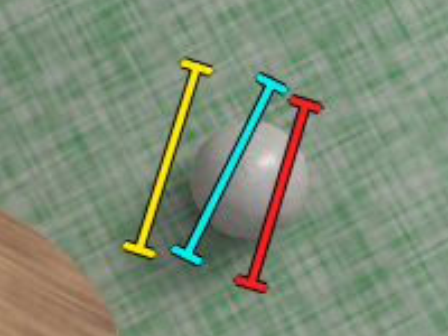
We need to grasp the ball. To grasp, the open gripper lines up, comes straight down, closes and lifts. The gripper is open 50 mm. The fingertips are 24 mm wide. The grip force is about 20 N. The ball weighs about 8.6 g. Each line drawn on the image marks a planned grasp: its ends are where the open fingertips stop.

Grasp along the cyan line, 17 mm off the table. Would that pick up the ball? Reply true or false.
true
